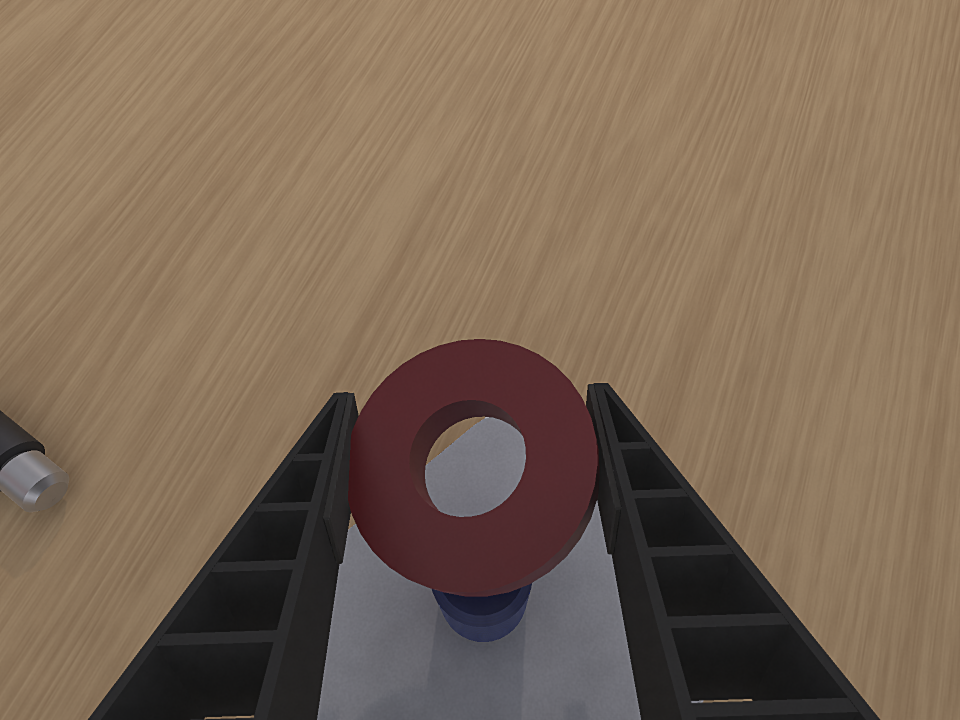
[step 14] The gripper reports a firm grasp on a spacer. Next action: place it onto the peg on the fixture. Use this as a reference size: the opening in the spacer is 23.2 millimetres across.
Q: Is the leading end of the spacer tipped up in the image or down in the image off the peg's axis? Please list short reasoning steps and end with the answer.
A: Leading end at (478, 469)
10 mm back along its center line: (467, 457)
If it were straight, that would be at (477, 452)
The difference has a component of 4.1 px down in the image
At about 4.87 px/mm, that's 4.1 / 4.87 = 0.8 mm
Its back end leans asin(0.8 / 10) = 5° that way, so its leading end points up in the image
Final answer: up

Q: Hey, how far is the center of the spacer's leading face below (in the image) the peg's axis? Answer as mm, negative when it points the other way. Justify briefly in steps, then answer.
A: Leading end at (478, 469), peg at (481, 569)
Gap along the axis ≈ 14.8 mm
Pushed straight on, it lands at (479, 491)
Its miss has a component of 78.4 px up in the image
Scale that way ≈ 4.51 px/mm
Offset = 78.4 / 4.51 = 17.4 mm
Final answer: -17.4
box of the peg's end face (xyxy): [437, 526, 524, 615]
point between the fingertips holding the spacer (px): (472, 411)
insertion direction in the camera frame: [0.02, 0.47, 0.88]
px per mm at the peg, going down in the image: 4.8
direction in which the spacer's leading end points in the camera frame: [0.21, 0.38, 0.90]
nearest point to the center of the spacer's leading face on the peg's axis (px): (479, 554)
